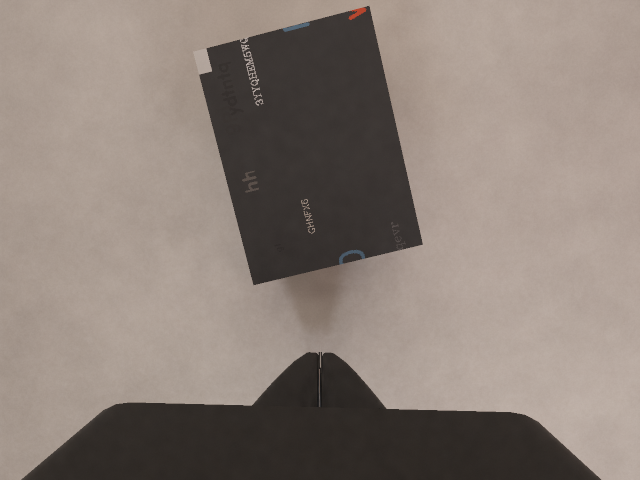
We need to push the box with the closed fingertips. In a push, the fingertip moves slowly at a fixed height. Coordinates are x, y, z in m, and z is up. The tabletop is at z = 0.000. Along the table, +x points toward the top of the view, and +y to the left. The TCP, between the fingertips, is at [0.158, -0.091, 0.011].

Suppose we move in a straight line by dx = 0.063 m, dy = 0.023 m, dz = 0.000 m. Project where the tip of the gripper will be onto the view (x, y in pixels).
[263, 219]

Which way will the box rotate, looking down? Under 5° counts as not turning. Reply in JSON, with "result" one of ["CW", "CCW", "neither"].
{"result": "CW"}

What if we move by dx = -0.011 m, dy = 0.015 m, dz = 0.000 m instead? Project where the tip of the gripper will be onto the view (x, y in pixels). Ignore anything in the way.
[284, 392]
